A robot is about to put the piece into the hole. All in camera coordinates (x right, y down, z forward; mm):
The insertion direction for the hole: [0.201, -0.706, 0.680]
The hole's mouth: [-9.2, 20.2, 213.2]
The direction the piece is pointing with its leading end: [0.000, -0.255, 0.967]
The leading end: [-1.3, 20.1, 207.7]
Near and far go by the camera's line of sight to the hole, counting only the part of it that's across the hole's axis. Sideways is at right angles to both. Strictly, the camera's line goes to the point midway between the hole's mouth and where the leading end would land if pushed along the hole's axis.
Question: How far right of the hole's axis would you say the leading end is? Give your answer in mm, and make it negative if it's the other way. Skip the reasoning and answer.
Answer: 7.6
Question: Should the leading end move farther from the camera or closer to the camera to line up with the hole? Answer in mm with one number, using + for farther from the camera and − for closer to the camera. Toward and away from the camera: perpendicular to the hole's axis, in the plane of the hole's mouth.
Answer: 5.6
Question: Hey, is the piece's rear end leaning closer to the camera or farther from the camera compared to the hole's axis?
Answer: closer
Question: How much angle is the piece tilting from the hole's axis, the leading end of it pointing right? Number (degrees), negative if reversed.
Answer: -4
